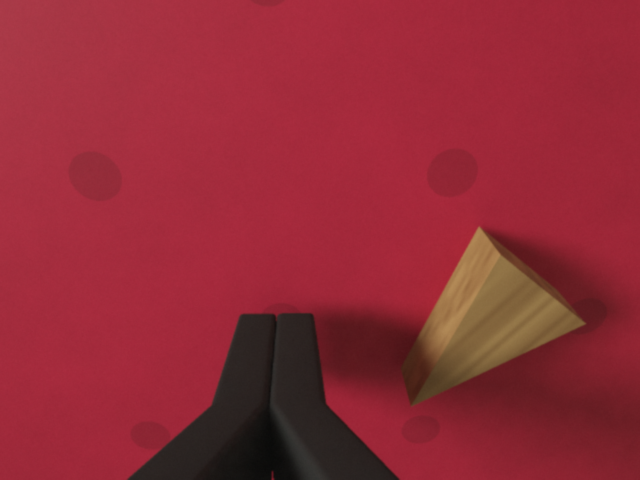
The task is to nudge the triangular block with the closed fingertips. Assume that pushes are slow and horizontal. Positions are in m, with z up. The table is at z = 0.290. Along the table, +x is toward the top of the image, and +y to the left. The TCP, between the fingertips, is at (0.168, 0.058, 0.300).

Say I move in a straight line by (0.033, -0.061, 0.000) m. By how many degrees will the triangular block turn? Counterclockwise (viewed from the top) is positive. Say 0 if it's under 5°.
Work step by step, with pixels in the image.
The push goes from (278, 350) to (535, 234).
In the image, it goes mostly right.
The center of mass is at (486, 314). Projected to the push's height, it's at (488, 319).
The push's line passes above the center of mass.
Pushing right, above the center of mass, turns it clockwise.
Answer: -29
